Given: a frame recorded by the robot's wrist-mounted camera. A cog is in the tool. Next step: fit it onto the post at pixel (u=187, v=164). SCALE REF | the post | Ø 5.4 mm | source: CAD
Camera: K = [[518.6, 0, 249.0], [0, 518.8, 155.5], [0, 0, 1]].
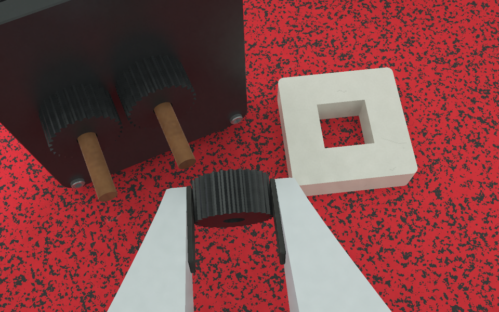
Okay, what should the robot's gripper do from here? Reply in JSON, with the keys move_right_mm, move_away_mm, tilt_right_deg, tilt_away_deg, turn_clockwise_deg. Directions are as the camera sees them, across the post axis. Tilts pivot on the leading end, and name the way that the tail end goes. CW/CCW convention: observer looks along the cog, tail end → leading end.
{"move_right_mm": -9.4, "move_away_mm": -0.1, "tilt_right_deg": 19, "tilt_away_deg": -5, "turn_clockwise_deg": 0}
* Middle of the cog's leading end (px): (230, 179)
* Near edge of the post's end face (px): (185, 160)
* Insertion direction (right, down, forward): [-0.41, -0.83, 0.38]
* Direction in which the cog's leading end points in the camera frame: [-0.09, -0.95, 0.30]
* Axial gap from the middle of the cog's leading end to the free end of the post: 9.9 mm
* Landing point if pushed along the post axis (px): (216, 150)
